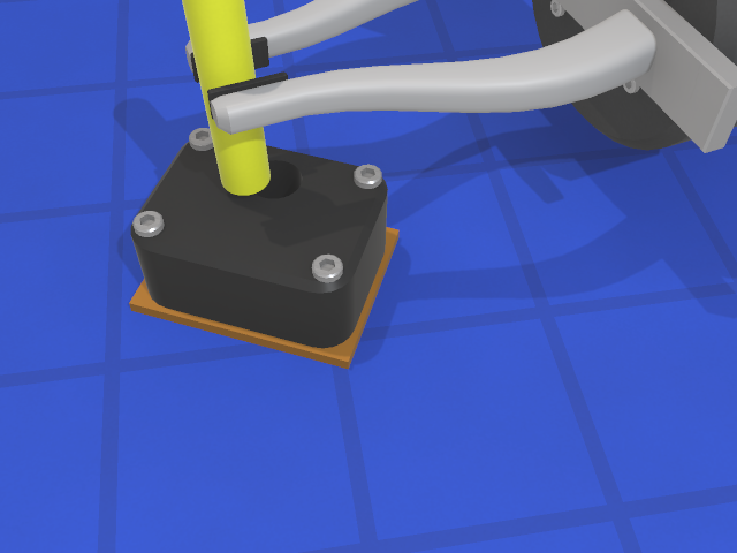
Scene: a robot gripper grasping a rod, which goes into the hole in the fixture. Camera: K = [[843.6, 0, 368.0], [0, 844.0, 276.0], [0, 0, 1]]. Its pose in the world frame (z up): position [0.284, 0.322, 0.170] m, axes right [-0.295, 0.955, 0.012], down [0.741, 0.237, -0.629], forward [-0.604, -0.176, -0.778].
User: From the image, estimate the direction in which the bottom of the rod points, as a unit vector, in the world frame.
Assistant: [-0.03, 0.02, -1.00]
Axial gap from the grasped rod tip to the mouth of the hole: 2 mm

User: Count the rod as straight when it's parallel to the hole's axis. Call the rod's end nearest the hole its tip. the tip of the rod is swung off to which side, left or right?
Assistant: right

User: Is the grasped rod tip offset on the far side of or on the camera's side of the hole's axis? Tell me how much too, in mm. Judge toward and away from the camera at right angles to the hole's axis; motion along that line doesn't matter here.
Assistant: 2 mm to the camera's side

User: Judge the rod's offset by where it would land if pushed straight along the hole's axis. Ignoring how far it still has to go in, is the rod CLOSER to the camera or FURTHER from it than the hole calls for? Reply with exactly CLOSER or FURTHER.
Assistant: CLOSER

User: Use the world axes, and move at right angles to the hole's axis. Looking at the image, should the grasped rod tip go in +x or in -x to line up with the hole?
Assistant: -x
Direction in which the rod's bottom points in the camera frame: [0.01, 0.61, 0.79]
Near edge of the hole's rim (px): [277, 198]
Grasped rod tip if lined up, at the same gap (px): [274, 172]
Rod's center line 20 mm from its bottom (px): [234, 117]

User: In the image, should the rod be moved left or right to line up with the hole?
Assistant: Right

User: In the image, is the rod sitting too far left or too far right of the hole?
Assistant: Left
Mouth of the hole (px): [274, 179]
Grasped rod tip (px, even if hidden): [246, 181]
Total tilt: 1.9°
